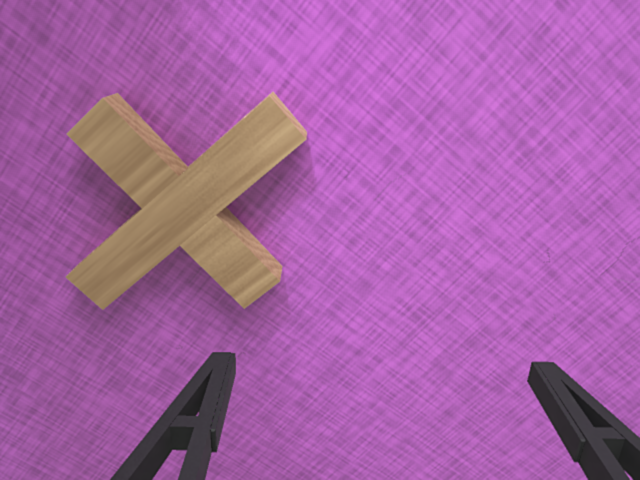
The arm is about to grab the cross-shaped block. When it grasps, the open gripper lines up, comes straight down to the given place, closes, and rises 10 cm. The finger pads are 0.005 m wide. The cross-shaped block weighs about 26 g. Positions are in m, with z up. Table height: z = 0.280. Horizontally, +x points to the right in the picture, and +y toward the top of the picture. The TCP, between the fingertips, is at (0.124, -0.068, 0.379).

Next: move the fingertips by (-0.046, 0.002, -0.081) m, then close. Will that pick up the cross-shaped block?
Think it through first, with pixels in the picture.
Open fingertips: (138, 218) and (312, 224)
Their height above the table: 0.018 m
Way in: clear.
Between the pads: nothing. They close 0.004 m short of it.
Answer: No

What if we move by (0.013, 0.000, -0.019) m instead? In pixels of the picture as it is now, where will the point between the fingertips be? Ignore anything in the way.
(429, 319)

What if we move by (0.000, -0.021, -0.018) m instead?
(371, 392)

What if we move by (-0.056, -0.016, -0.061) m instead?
(189, 295)
